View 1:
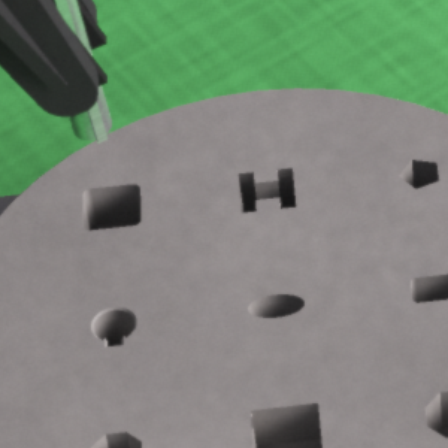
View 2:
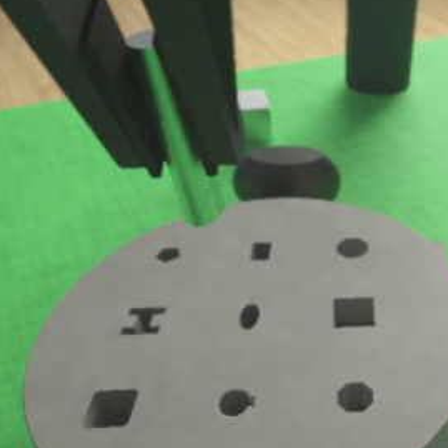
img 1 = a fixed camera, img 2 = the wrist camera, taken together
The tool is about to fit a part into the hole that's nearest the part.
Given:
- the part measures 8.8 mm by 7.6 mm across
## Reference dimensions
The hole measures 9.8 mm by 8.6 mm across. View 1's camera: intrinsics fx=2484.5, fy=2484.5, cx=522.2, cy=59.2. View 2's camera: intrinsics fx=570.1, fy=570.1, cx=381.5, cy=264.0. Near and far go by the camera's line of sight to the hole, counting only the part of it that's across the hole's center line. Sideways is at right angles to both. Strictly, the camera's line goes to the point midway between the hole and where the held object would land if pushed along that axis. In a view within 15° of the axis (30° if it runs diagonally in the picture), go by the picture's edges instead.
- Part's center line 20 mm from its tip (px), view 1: x=69, y=50
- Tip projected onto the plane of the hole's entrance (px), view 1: x=132, y=333
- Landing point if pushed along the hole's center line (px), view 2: x=247, y=390
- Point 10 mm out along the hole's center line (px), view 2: x=227, y=379
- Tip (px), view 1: x=92, y=126
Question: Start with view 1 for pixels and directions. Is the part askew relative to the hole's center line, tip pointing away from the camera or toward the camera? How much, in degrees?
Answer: 1.2° toward
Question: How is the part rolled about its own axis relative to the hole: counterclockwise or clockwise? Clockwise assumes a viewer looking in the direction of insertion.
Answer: Counterclockwise
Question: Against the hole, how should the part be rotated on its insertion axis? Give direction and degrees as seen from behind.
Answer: Clockwise 23.9°
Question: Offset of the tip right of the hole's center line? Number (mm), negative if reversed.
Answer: 3.4
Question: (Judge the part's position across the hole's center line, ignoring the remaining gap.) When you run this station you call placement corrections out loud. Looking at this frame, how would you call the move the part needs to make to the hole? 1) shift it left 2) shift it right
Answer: 1
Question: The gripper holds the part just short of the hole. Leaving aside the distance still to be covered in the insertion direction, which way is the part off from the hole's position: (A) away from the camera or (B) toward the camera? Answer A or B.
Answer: B
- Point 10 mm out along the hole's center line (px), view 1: x=107, y=292
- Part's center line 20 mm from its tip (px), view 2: x=178, y=134
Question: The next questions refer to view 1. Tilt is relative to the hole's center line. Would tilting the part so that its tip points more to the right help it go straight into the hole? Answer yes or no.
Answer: no
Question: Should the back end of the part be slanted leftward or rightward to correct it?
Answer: It should be slanted rightward.
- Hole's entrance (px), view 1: x=114, y=324
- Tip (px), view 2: x=202, y=215
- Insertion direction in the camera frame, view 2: [0.01, 0.77, 0.64]
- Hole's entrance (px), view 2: x=233, y=402
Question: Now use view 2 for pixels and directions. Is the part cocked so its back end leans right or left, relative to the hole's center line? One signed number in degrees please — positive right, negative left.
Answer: -2.1
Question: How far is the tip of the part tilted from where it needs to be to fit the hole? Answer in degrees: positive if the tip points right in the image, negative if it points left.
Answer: +2.1°
